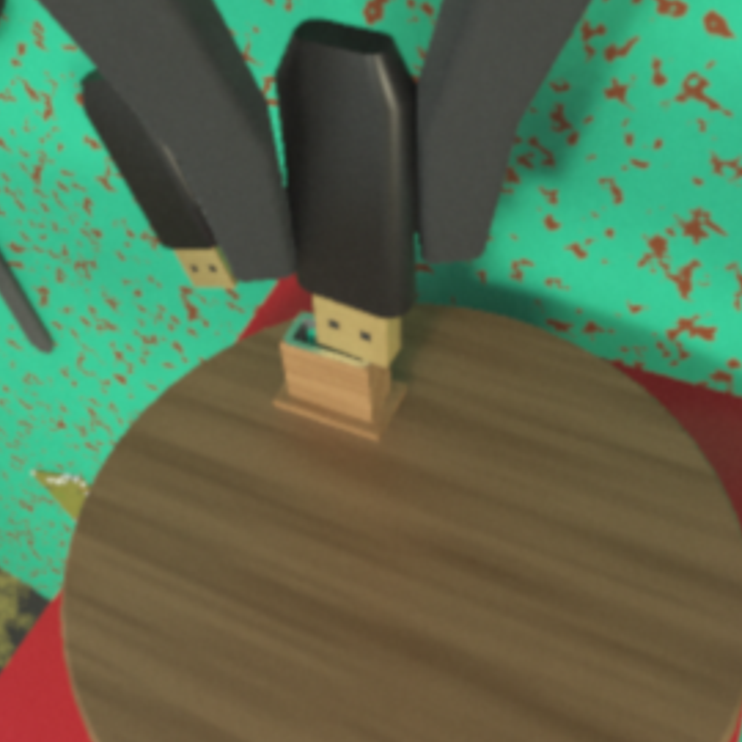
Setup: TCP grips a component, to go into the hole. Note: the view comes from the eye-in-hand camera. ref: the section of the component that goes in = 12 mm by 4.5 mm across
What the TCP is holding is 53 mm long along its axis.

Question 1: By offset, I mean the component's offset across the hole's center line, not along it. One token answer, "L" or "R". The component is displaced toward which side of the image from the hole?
R
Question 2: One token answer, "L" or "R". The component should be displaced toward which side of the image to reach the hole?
L
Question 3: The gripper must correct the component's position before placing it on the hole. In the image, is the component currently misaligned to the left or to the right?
To the right
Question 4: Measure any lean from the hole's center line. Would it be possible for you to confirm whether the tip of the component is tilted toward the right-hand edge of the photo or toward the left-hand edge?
It is tilted toward the left-hand edge.
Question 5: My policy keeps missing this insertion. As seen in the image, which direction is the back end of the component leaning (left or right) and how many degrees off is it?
Right, 1.7 degrees
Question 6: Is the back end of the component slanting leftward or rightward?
It slants rightward.
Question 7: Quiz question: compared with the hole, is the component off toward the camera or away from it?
Toward it
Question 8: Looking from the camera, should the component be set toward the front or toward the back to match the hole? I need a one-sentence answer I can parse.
It should be set toward the back.
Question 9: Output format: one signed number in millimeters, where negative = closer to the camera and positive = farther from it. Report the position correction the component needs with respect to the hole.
2.1
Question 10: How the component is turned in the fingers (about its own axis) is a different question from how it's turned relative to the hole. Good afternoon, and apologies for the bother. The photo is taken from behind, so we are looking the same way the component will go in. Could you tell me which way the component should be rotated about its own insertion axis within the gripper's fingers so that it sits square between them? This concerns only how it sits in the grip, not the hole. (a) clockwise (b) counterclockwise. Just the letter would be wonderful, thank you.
b
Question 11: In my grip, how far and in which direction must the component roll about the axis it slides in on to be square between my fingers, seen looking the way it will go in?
31.8° counterclockwise
